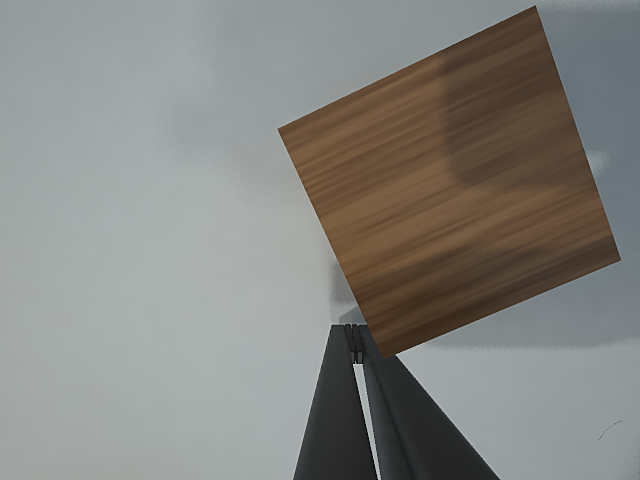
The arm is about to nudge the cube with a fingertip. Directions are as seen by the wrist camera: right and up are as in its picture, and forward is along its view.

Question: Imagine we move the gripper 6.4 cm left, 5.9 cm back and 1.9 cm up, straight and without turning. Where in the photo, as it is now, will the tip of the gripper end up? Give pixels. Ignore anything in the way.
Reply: [66, 304]

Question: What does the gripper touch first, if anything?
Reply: Nothing
